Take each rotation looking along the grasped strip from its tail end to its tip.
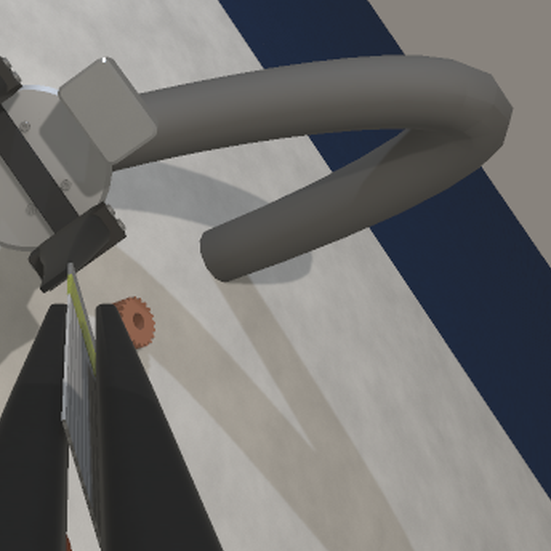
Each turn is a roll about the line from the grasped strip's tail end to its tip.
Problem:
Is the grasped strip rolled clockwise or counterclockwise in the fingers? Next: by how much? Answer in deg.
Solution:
counterclockwise, 16°
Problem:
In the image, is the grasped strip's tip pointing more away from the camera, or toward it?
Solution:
away
